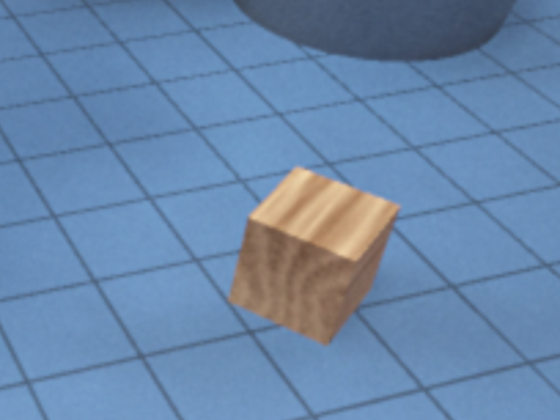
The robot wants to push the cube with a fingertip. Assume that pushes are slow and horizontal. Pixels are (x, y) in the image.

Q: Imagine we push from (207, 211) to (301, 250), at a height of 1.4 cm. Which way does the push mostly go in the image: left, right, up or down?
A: right

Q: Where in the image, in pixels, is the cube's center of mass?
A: (311, 254)

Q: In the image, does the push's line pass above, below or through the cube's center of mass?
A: Through it

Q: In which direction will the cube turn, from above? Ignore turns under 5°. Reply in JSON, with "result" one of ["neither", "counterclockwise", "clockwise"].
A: {"result": "neither"}
